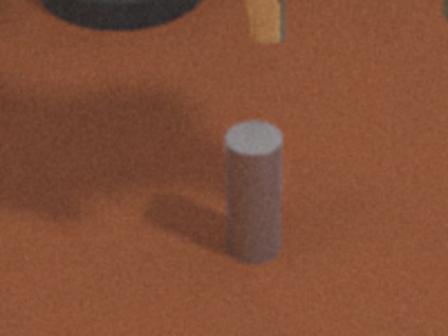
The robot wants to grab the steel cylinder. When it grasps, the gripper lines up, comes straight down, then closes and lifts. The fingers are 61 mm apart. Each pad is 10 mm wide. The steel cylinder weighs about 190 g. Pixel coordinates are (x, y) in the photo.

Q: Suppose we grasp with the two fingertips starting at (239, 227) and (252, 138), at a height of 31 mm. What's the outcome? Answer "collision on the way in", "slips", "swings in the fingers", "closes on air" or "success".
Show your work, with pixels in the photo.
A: Way in: clear.
The fingers overlap it by 26 mm from their tips.
Width at the pads: 23 mm
Once gripped, the pads press on it head-on.
Weight: about 190 g
Center of mass: (253, 193), 4 mm horizontally from the middle of where it's gripped
The pads can hold that.
Answer: success
